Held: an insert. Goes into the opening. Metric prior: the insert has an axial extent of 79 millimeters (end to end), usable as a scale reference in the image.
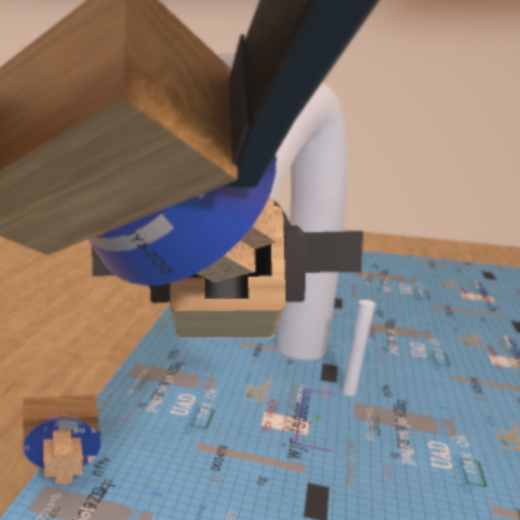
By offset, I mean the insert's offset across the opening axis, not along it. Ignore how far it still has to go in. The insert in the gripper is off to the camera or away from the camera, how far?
Away from the camera, 1.1 mm.
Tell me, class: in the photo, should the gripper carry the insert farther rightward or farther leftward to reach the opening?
It should carry it farther leftward.
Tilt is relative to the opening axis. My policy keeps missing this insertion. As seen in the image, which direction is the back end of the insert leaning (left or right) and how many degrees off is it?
Left, 34 degrees
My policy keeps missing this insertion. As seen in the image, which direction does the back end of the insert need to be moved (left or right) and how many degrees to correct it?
Right, 34 degrees
